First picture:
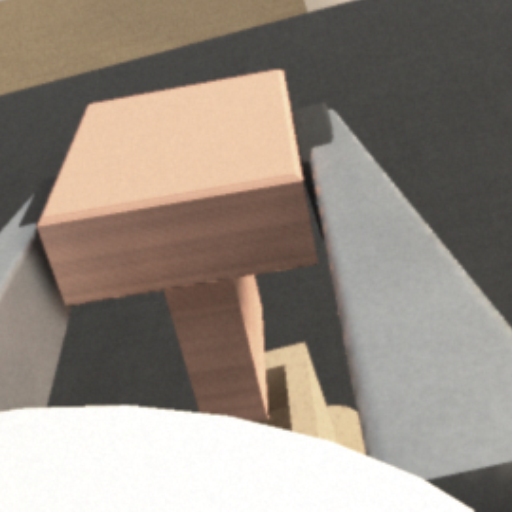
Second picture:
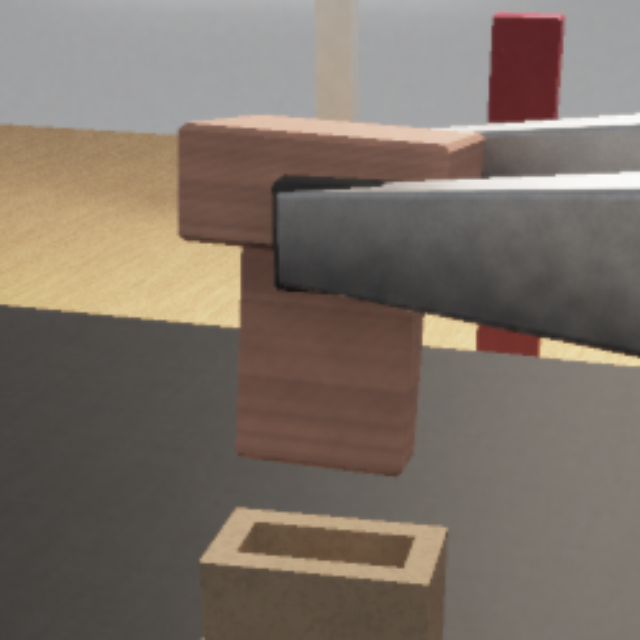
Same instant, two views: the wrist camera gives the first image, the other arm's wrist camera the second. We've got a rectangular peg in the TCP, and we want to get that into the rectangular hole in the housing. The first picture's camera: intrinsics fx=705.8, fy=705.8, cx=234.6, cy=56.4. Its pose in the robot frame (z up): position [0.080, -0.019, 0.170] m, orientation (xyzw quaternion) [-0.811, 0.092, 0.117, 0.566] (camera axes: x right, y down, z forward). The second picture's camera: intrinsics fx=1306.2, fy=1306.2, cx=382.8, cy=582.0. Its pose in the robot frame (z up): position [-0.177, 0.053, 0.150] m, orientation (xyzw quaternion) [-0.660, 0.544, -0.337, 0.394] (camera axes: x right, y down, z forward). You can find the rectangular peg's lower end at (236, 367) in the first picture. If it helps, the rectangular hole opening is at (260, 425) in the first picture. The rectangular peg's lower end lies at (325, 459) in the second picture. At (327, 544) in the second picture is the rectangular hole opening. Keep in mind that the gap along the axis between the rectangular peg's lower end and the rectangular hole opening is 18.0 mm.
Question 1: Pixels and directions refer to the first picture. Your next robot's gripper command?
Tilt the rectangular peg's tail end 5.1° to the left and 3.4° away from the viewer, pivoting on its leading end. Then guide it straight in.
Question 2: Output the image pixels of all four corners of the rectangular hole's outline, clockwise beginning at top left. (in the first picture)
(230, 378), (285, 364), (298, 483), (231, 499)
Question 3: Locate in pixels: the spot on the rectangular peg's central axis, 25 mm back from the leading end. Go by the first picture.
(213, 277)
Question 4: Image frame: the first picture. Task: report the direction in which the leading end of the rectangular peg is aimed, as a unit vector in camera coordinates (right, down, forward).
[0.19, 0.91, 0.37]
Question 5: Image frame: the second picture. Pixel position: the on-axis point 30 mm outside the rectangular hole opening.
(326, 398)
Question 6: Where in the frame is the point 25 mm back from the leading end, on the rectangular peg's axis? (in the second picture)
(332, 328)
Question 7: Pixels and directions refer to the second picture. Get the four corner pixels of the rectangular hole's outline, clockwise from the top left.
(255, 521), (415, 536), (403, 568), (235, 552)
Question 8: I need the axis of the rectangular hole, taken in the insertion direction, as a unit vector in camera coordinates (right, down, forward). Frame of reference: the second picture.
[-0.02, 0.89, 0.46]
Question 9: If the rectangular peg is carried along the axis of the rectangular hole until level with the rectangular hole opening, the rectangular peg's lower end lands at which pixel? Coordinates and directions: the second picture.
(325, 544)
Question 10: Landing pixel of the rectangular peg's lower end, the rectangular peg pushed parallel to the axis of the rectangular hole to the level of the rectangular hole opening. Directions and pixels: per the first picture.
(259, 425)
